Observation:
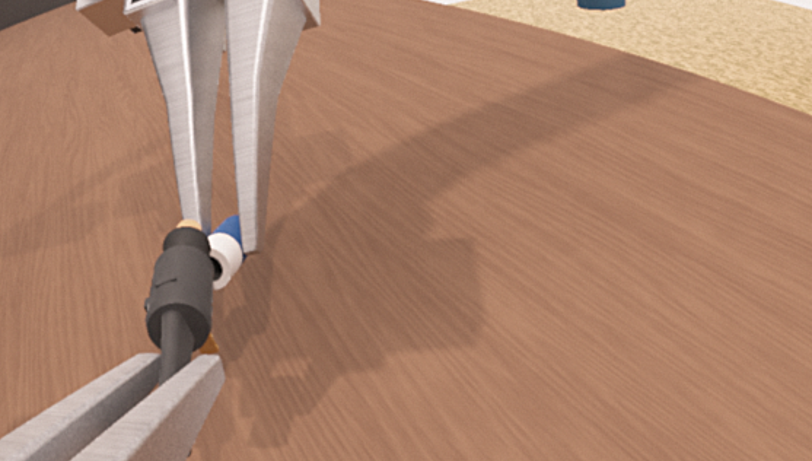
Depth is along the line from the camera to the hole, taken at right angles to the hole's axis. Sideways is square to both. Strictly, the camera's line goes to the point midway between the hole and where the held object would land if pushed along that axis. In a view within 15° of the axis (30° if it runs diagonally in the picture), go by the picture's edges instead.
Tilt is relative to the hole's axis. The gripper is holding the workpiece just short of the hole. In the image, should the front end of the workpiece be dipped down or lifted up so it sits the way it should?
down
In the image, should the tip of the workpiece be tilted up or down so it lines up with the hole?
down
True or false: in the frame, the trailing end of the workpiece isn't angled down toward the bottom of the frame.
False
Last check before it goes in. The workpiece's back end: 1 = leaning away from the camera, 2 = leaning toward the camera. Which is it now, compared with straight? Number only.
2
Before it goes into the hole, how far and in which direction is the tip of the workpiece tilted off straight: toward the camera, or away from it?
7° away from the camera
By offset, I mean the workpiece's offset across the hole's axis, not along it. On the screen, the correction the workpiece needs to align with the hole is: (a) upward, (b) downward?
(b) downward
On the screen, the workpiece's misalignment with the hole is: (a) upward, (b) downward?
(a) upward
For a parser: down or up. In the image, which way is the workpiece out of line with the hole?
up
